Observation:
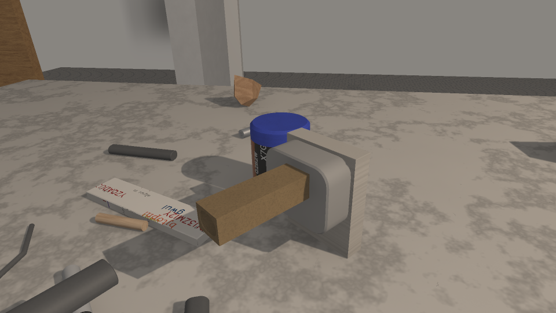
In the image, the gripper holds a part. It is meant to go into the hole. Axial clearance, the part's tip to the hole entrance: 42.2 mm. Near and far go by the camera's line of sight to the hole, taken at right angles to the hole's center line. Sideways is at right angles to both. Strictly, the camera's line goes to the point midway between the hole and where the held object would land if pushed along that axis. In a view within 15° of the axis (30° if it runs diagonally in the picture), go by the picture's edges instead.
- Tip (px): (110,271)
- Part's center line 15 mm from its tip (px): (67,296)
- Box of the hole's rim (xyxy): [199, 211, 215, 236]
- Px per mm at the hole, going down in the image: 2.2
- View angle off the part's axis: 76 degrees
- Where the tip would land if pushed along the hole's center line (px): (208,223)

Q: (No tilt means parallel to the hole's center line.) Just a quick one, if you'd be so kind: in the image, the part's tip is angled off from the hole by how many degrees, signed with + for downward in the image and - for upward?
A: -6°

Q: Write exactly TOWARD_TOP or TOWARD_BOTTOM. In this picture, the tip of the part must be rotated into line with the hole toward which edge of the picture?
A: TOWARD_BOTTOM

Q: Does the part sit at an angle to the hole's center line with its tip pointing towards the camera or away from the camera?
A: Away

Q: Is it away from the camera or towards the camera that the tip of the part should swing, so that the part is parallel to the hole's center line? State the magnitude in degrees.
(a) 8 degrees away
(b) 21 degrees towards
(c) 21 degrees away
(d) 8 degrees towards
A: d
